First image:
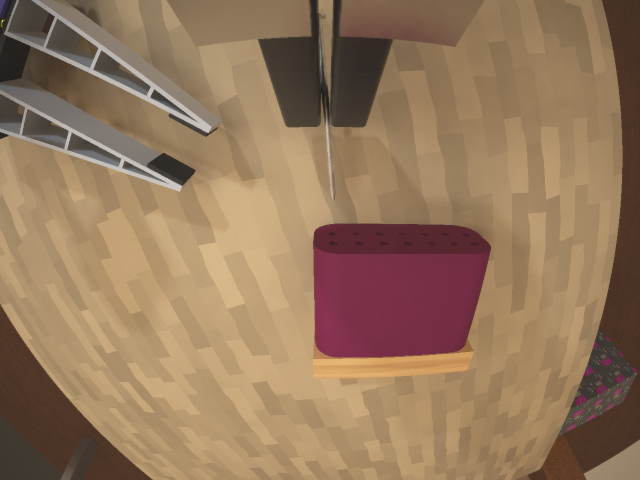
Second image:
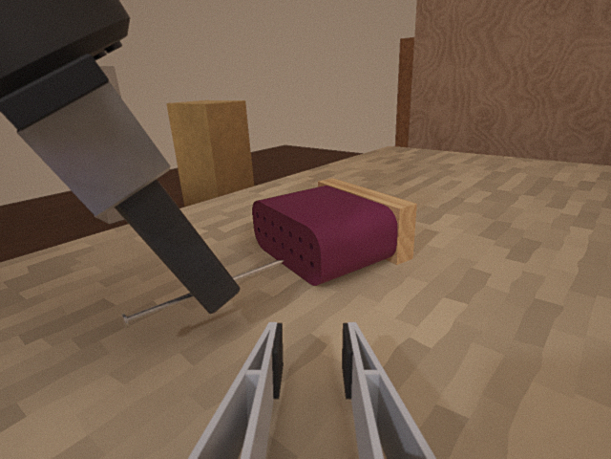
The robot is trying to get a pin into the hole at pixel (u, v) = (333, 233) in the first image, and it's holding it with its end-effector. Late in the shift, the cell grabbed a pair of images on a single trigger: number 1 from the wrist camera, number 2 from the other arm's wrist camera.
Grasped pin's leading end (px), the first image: (333, 202)
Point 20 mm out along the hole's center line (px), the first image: (333, 190)
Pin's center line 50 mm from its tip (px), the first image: (323, 77)
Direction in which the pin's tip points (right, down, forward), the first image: [0.08, 0.90, 0.42]
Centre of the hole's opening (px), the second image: (312, 264)
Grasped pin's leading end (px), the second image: (283, 260)
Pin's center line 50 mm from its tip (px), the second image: (187, 297)
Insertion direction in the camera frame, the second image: [0.83, -0.24, 0.51]
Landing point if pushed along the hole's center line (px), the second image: (311, 251)
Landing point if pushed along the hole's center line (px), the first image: (333, 240)
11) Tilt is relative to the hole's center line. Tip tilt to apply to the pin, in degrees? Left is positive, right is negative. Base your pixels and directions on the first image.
+5°
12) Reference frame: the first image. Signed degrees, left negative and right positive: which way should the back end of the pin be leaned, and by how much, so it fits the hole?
+5°
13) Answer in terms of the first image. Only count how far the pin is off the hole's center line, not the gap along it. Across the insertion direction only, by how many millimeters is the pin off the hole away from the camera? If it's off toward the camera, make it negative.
-7.9 mm
